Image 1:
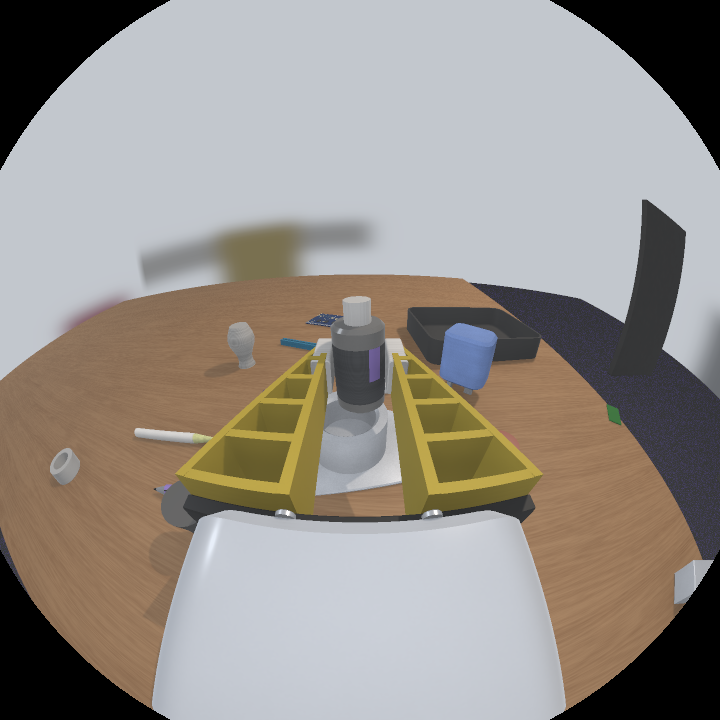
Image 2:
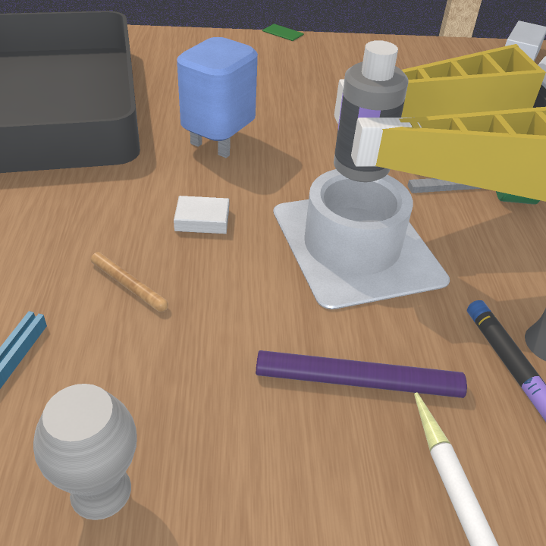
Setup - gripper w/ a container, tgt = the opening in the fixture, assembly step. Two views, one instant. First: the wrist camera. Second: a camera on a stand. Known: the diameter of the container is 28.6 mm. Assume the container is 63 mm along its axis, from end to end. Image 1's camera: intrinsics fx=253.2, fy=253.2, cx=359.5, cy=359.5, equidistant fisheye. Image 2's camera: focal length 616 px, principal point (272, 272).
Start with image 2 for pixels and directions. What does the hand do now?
Shift the container 9.0 mm nearer to the camera. Then push it straight in.
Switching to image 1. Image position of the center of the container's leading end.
(361, 400)
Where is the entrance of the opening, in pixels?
(347, 413)
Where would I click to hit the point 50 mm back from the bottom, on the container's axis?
(357, 323)
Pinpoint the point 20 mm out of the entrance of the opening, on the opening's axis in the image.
(345, 388)
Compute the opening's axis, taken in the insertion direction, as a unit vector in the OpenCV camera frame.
[0.02, 0.88, 0.48]
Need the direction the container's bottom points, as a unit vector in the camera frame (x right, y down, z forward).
[0.04, 0.88, 0.47]
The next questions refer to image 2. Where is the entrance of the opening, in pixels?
(361, 196)
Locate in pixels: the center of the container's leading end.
(361, 167)
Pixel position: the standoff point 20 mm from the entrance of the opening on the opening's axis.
(367, 163)
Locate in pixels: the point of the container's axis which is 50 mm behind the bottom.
(377, 75)
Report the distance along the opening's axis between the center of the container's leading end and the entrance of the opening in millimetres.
11.1 mm
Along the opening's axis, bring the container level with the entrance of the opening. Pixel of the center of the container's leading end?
(358, 185)
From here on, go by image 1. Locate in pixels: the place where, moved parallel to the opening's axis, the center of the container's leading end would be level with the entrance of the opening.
(361, 414)
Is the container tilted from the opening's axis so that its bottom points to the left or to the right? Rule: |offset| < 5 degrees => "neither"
neither
